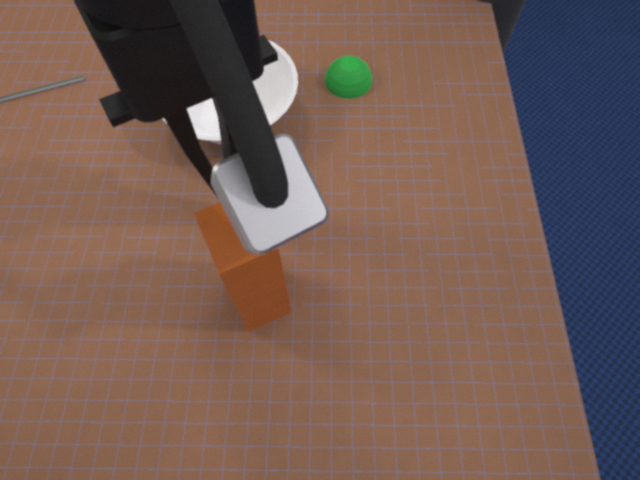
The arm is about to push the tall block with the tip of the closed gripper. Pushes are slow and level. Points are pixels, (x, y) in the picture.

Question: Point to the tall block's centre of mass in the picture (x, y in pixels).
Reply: (249, 269)

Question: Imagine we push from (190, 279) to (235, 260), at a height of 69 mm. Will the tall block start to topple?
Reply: Yes.
